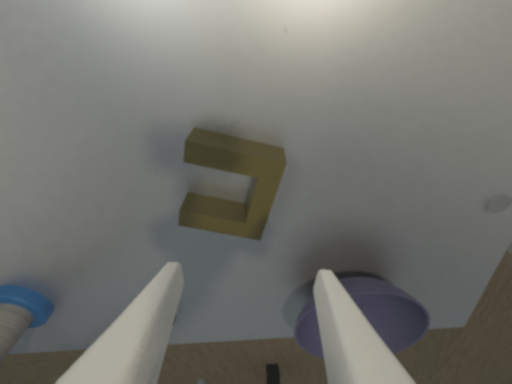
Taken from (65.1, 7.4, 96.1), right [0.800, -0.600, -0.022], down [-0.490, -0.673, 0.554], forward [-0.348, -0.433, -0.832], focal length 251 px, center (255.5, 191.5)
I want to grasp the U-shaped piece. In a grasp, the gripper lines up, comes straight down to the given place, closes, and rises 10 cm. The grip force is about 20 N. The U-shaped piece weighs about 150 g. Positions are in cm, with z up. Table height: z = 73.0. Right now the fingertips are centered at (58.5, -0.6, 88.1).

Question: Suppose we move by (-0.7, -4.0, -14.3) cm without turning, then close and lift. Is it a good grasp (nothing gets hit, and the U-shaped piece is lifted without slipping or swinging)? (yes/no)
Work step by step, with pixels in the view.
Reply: Open fingertips: (242, 183) and (304, 187)
Their height above the table: 0.8 cm
Way in: clear.
The fingers overlap it by 2.5 cm from their tips.
Width at the pads: 2.2 cm
Once gripped, the pads press on it head-on.
Weight: about 150 g
Center of mass: (237, 189), 2.6 cm horizontally from the middle of where it's gripped
The pads can hold that.
Answer: yes
